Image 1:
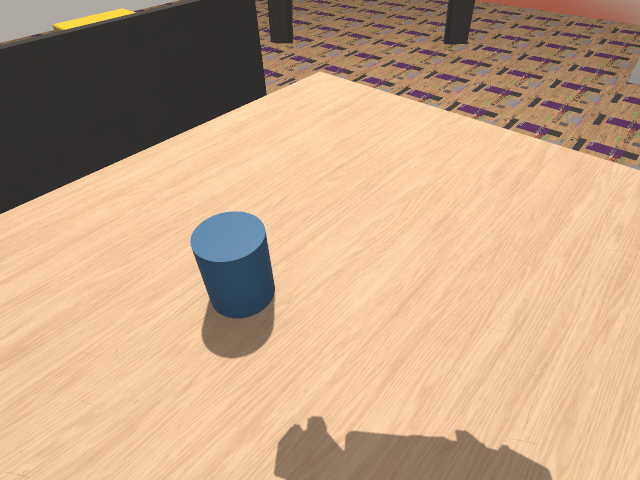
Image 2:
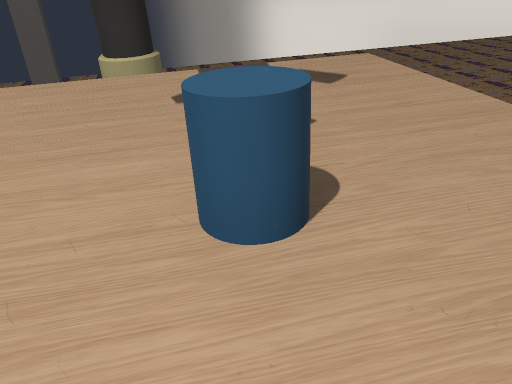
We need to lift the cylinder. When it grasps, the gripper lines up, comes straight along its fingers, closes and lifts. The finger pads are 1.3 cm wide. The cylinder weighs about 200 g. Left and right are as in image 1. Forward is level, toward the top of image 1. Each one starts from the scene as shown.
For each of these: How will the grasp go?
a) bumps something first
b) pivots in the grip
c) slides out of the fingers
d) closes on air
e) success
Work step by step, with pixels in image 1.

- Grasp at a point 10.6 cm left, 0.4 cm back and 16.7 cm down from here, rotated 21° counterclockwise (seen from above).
Open fingertips: [178, 270] and [279, 250]
Their height above the table: 5.8 cm
Way in: clear.
The fingers overlap it by 2.1 cm from their tips.
Width at the pads: 6.1 cm
Once gripped, the pads press on it head-on.
Weight: about 200 g
Center of mass: [236, 265]
The pads can hold that.
Answer: e

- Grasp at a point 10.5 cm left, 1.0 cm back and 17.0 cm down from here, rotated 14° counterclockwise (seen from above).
Open fingertips: [179, 273] and [281, 262]
Their height above the table: 5.5 cm
Way in: clear.
The fingers overlap it by 2.4 cm from their tips.
Width at the pads: 6.0 cm
Once gripped, the pads press on it about 10° from head-on.
Weight: about 200 g
Center of mass: [236, 265]
The pads can hold that.
Answer: e

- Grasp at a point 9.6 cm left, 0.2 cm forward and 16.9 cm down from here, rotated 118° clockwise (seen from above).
Open fingertips: [207, 289] and [274, 228]
Their height above the table: 5.6 cm
Way in: clear.
The fingers overlap it by 2.3 cm from their tips.
Width at the pads: 6.0 cm
Once gripped, the pads press on it about 10° from head-on.
Weight: about 200 g
Center of mass: [236, 265]
The pads can hold that.
Answer: e

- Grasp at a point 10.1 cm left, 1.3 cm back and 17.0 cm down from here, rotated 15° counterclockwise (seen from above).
Open fingertips: [183, 277] and [286, 263]
Their height above the table: 5.5 cm
Way in: clear.
The fingers overlap it by 2.4 cm from their tips.
Width at the pads: 5.9 cm
Once gripped, the pads press on it about 10° from head-on.
Weight: about 200 g
Center of mass: [236, 265]
The pads can hold that.
Answer: e

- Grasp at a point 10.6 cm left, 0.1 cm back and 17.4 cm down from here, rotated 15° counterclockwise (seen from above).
Open fingertips: [182, 269] and [282, 256]
Their height above the table: 5.1 cm
Way in: clear.
The fingers overlap it by 2.8 cm from their tips.
Width at the pads: 6.1 cm
Once gripped, the pads press on it head-on.
Weight: about 200 g
Center of mass: [236, 265]
The pads can hold that.
Answer: e

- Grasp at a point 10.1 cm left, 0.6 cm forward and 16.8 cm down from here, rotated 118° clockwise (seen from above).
Open fingertips: [202, 284] and [269, 224]
Their height above the table: 5.6 cm
Way in: clear.
The fingers overlap it by 2.2 cm from their tips.
Width at the pads: 6.1 cm
Once gripped, the pads press on it head-on.
Weight: about 200 g
Center of mass: [236, 265]
The pads can hold that.
Answer: e
